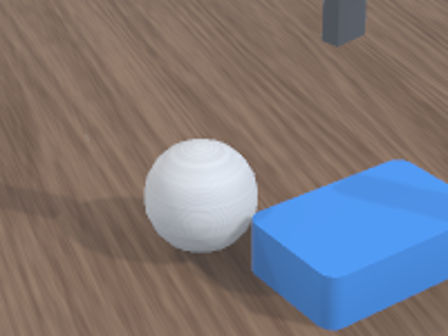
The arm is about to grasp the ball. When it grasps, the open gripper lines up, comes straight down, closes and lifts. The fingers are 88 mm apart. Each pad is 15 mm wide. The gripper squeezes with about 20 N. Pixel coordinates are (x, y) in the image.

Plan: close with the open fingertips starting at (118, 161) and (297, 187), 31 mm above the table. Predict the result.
It's held firmly, and lifts cleanly.
